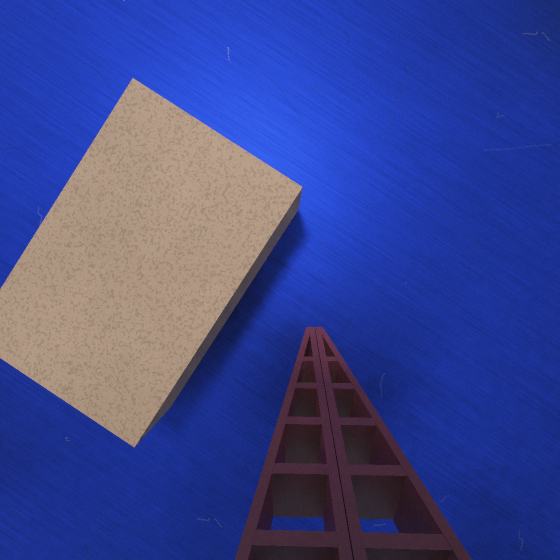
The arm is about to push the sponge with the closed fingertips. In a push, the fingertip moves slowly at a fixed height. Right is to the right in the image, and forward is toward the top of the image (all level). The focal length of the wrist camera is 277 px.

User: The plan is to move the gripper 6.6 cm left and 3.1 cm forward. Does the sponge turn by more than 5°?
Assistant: No
